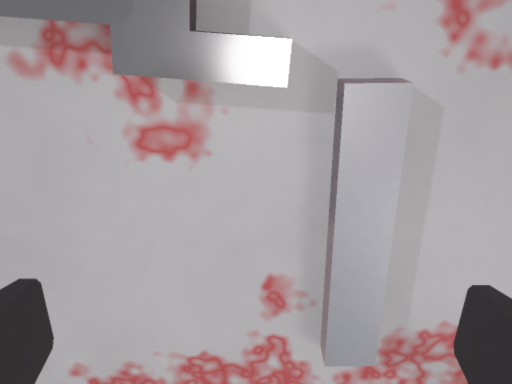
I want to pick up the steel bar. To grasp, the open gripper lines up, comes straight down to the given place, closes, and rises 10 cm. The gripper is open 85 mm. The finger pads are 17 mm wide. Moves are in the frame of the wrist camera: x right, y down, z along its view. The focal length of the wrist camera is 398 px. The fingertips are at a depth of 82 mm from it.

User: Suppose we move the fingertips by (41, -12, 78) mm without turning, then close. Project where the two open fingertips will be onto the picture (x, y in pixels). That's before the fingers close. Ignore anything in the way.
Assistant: (250, 224) and (461, 226)

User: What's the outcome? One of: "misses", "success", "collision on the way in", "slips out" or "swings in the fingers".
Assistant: success
